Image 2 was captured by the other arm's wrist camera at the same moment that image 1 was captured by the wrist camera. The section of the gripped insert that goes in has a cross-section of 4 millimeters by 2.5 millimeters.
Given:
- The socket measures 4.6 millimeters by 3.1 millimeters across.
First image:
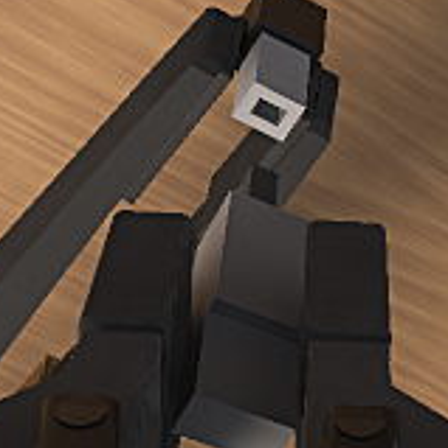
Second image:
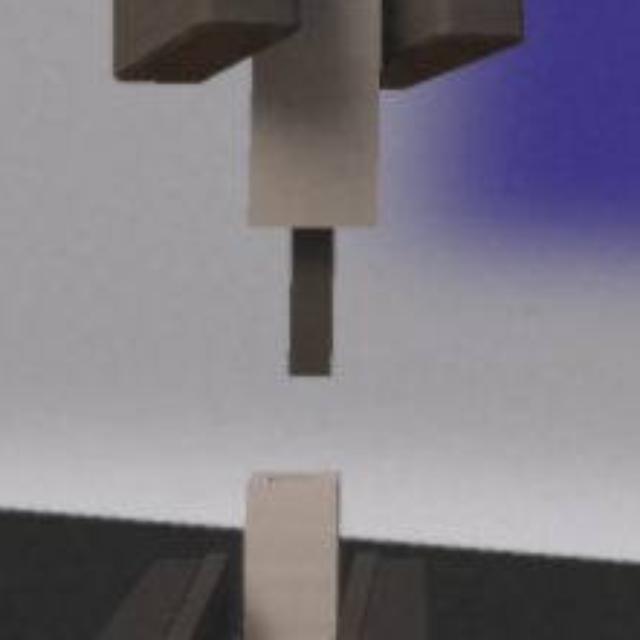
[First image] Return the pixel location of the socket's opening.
(268, 112)
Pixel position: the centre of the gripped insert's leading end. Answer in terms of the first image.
(261, 174)
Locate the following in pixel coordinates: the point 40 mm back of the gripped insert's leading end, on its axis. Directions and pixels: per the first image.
(239, 374)
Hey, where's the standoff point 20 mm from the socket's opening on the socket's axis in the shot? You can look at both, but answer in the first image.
(258, 192)
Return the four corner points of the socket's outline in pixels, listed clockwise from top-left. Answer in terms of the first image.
(260, 97), (287, 111), (277, 126), (249, 113)
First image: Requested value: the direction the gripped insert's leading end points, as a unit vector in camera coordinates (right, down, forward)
[-0.03, -0.49, 0.87]
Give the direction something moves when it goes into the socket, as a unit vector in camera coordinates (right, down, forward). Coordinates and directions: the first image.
[-0.02, -0.49, 0.87]
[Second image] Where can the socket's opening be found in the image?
(294, 478)
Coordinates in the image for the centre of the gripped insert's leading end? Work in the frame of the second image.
(310, 374)
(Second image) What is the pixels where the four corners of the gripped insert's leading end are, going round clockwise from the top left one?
(288, 373), (331, 372), (331, 376), (288, 376)
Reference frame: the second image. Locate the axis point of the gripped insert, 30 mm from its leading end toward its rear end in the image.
(316, 52)
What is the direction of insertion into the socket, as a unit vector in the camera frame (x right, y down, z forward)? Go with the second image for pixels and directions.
[0.01, 0.99, -0.13]
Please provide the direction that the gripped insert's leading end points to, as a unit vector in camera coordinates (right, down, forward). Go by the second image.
[0.00, 0.99, -0.13]
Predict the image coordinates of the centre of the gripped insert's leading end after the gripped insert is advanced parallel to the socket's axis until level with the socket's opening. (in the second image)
(309, 486)
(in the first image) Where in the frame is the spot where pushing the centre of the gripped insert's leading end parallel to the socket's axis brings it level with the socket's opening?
(266, 135)
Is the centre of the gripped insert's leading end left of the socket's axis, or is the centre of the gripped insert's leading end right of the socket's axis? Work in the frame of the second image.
Right
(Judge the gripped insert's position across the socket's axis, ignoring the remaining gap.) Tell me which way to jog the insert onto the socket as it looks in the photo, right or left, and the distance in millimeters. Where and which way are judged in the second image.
Left, 1.4 millimeters
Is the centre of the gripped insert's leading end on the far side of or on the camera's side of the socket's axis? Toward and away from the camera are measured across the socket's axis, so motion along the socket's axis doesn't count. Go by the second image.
Camera's side
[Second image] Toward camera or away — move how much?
3.7 mm away from the camera.
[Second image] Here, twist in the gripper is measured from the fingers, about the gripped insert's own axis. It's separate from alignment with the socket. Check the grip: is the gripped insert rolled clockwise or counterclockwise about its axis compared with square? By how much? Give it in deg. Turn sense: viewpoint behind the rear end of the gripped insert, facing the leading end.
Hard to tell from this view: somewhere between 39° clockwise and 11° clockwise. A closer look or another angle would help.
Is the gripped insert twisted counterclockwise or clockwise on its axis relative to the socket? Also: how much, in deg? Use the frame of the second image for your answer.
Unclear from this view: somewhere between 13° clockwise and 15° counterclockwise. I'd look again from closer, or from another side.
